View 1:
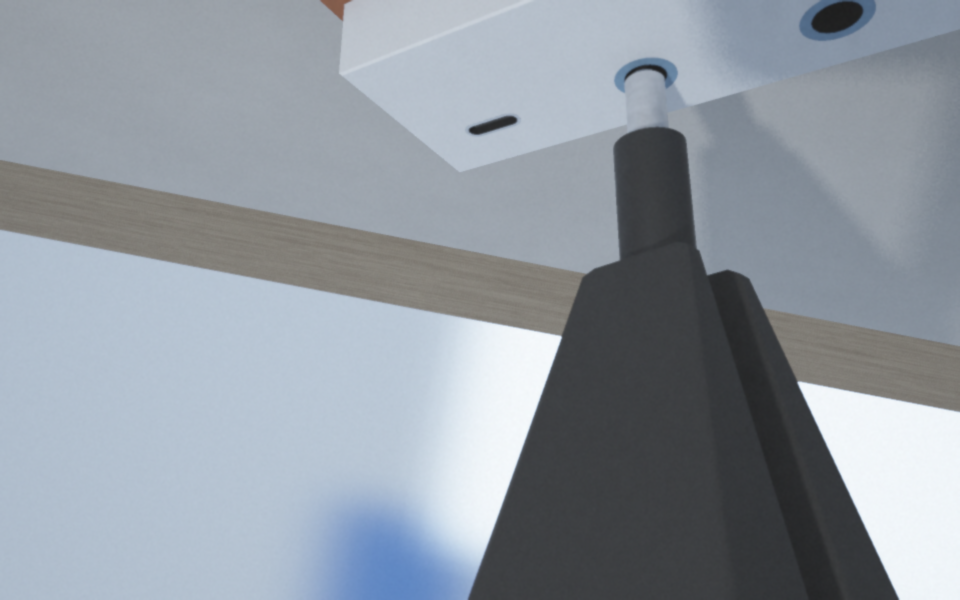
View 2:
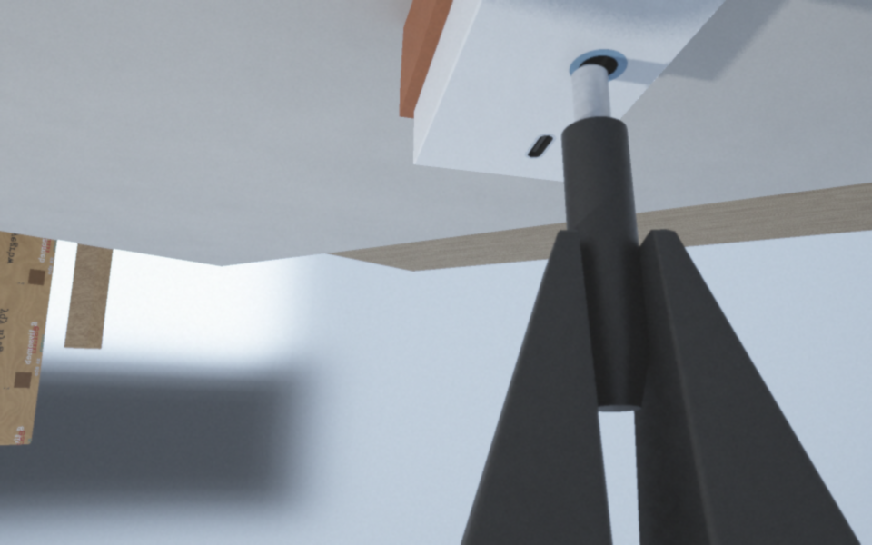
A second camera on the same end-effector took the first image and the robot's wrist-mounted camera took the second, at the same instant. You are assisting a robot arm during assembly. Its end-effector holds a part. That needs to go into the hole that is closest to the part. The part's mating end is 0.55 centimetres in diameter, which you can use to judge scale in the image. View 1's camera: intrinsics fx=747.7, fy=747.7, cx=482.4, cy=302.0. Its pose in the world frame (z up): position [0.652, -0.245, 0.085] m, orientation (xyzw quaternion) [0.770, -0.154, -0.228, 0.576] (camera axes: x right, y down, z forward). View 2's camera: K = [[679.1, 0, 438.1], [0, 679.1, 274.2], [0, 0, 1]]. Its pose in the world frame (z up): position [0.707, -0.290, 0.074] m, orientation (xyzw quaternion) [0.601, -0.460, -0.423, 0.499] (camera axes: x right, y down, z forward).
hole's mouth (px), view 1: [645, 77]
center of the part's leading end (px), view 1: [644, 77]
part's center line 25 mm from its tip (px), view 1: [656, 241]
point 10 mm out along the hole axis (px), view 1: [650, 138]
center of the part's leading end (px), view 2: [588, 71]
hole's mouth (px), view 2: [598, 67]
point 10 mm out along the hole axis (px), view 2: [602, 123]
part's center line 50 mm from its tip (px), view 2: [615, 396]
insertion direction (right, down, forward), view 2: [0.01, -0.94, 0.33]
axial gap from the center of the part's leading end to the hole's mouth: 0.0013 m
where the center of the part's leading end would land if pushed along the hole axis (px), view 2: [588, 64]
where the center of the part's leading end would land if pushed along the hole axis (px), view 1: [643, 70]

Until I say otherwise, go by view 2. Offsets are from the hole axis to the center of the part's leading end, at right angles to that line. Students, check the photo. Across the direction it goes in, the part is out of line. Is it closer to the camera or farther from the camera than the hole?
Closer

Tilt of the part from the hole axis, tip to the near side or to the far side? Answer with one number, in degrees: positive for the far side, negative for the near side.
0

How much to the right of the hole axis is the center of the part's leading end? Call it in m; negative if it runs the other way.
-0.0014

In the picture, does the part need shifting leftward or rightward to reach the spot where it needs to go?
It needs shifting rightward.

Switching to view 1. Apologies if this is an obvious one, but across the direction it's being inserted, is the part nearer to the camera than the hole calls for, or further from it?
nearer

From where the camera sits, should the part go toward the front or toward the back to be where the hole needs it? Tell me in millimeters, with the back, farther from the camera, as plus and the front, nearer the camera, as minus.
+1.8 mm
